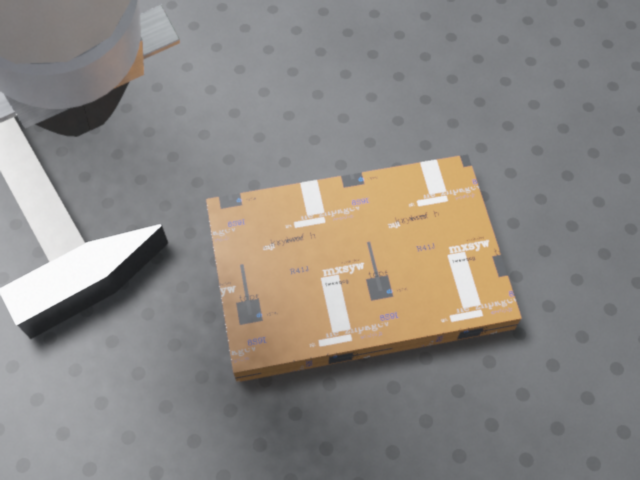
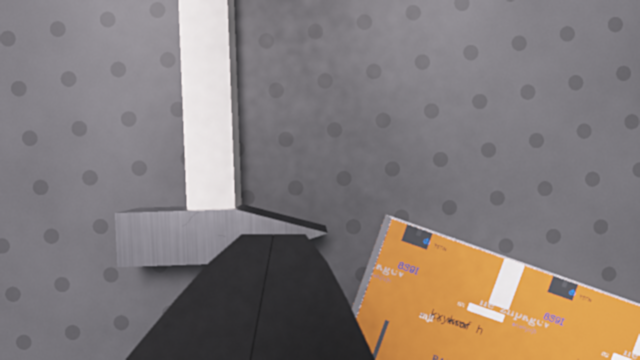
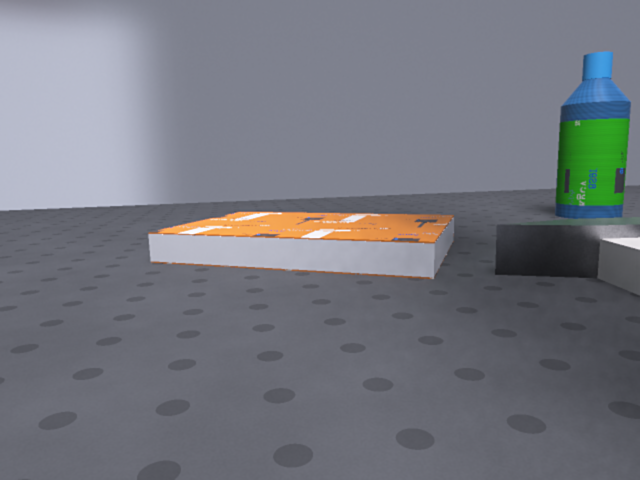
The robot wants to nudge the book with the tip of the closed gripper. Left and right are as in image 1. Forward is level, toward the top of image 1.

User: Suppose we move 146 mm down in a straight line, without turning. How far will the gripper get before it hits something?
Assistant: About 127 mm
